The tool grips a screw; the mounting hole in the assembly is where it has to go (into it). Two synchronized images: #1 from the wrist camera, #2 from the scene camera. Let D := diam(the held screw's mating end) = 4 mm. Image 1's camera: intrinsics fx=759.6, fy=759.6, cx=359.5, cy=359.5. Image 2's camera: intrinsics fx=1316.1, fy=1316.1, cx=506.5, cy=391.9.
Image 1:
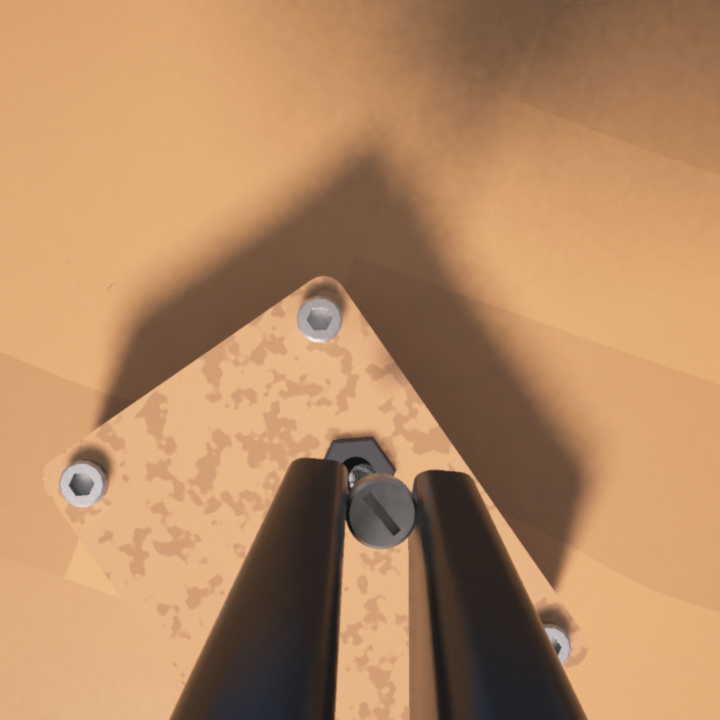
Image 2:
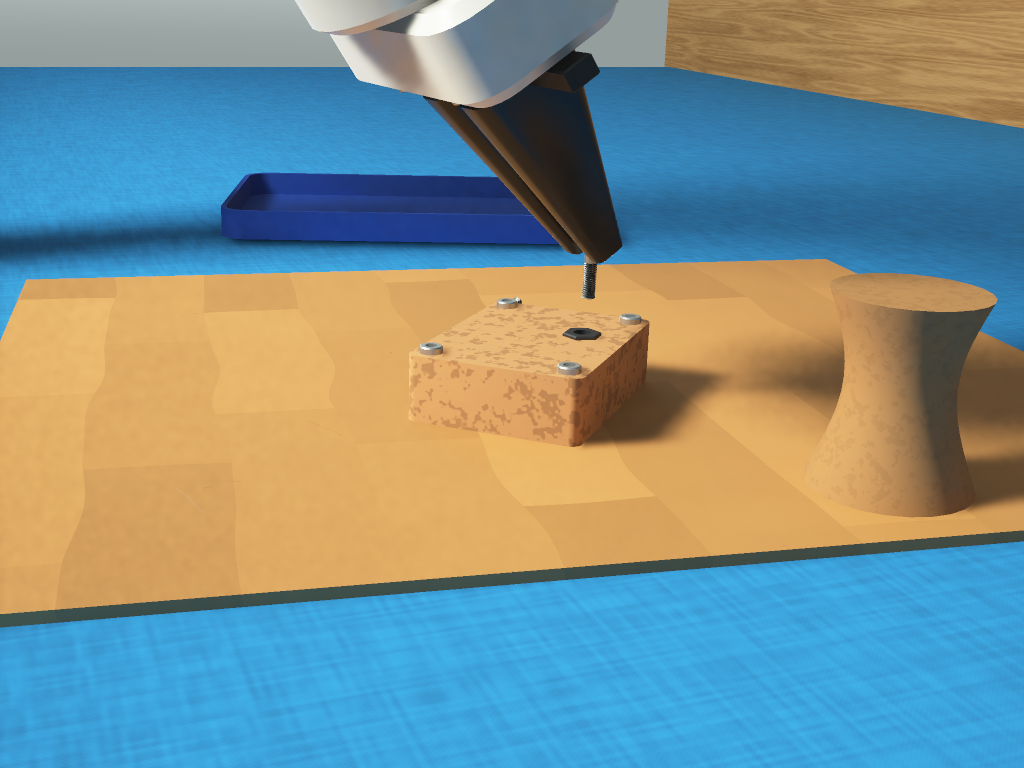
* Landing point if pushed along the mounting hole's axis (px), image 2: (586, 332)
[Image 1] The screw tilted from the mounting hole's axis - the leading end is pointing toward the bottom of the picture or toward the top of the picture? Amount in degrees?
Up, 0.9°
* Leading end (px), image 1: (363, 478)
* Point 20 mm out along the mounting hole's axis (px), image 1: (360, 500)
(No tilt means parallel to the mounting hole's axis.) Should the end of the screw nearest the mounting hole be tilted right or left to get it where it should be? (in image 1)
right
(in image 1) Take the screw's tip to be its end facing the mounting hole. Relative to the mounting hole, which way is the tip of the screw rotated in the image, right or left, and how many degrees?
Left, 3.2 degrees
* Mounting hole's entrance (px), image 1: (355, 474)
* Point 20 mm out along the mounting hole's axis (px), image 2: (585, 266)
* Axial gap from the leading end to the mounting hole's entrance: 11 mm
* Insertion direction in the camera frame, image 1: [-0.03, 0.00, 1.00]
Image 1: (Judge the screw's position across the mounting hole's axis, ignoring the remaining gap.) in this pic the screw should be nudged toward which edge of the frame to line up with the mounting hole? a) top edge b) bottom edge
b
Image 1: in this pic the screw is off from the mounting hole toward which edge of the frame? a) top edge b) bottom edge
a
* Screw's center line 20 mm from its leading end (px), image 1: (380, 511)
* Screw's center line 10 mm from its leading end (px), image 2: (590, 265)
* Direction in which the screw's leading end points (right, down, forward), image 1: [-0.09, -0.02, 1.00]
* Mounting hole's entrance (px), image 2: (582, 332)
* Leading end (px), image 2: (588, 297)
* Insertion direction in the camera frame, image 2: [-0.03, 0.95, 0.31]
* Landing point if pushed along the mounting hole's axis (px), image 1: (360, 467)
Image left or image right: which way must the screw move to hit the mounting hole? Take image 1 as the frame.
Image left
